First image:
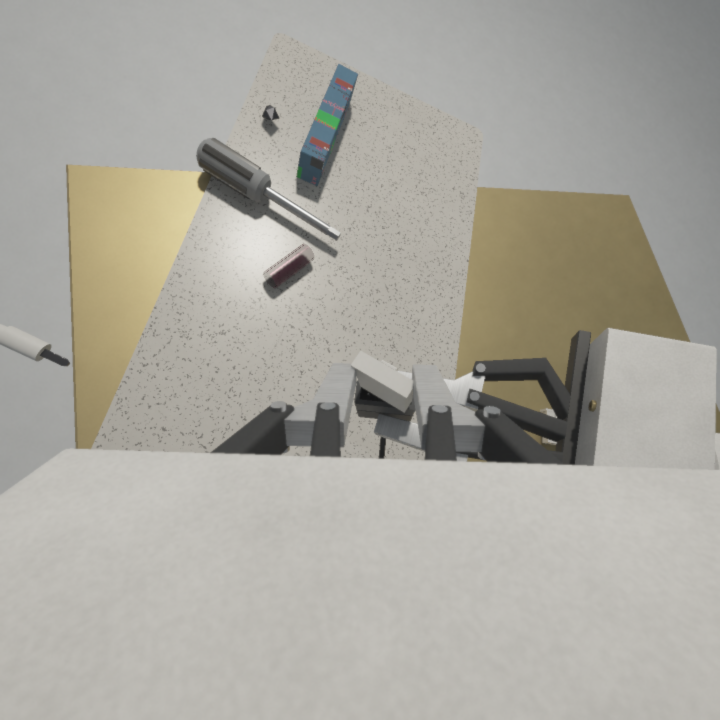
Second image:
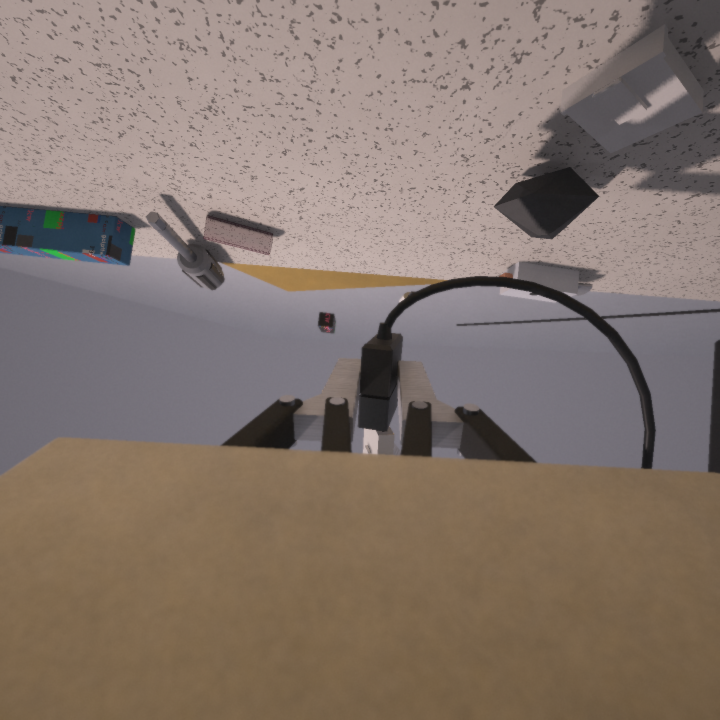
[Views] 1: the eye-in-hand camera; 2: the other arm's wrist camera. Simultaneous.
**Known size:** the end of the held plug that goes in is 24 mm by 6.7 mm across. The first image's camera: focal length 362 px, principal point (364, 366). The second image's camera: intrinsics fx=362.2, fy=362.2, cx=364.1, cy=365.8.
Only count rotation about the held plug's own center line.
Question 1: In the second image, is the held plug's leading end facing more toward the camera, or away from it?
Toward
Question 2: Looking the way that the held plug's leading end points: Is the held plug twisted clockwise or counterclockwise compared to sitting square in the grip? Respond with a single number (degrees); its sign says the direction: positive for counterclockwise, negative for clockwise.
-31
